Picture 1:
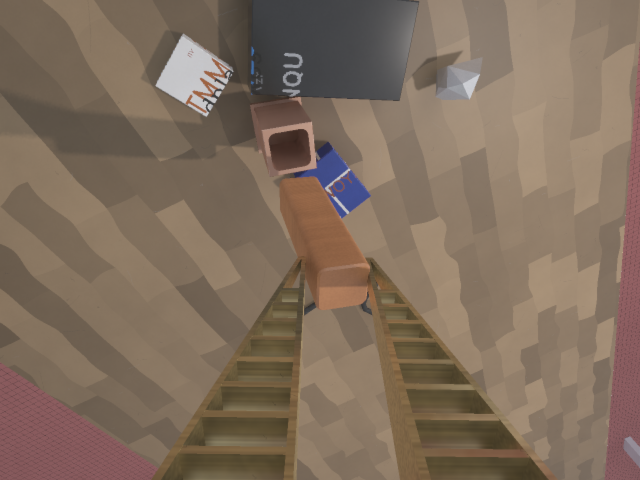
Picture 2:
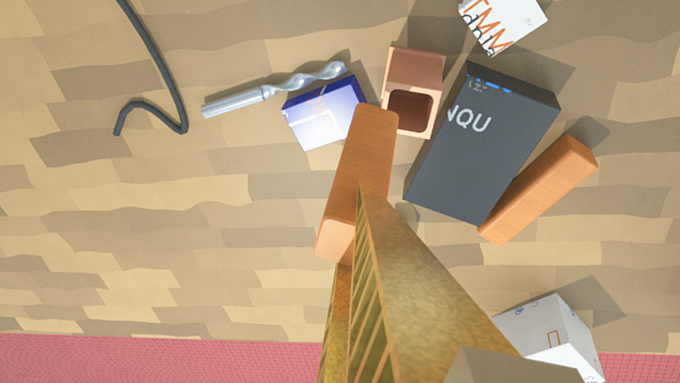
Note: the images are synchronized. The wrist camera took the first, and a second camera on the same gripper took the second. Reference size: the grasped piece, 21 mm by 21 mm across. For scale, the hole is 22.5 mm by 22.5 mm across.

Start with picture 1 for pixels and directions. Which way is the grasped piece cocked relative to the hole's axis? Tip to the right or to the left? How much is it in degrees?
2 degrees left
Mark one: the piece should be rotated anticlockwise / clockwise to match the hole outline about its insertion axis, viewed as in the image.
anticlockwise
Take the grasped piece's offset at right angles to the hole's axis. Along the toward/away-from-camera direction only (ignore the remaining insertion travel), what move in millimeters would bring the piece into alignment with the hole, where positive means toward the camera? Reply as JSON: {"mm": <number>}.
{"mm": 15}
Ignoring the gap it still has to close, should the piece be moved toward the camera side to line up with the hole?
Yes
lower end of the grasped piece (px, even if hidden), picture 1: (298,194)
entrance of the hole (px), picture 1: (290,150)
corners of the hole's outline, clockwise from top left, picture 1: (267,134), (307,127), (311,164), (273,172)
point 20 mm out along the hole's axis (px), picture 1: (296,164)
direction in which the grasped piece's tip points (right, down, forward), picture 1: [-0.26, -0.54, 0.80]
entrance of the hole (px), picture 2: (408,111)
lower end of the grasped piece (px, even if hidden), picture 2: (372,125)
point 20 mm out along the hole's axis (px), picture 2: (406,130)
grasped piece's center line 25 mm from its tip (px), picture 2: (366,154)
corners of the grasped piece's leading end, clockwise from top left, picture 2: (358,101), (398,114), (386,147), (348,135)
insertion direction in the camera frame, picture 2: [0.17, -0.59, 0.79]
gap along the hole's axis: 23 mm
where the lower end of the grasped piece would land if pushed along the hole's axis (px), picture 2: (378,103)
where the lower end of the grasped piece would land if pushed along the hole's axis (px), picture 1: (291,176)
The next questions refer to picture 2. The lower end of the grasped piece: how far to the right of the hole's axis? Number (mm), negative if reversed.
-16
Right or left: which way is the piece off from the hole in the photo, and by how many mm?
Left, 16 mm
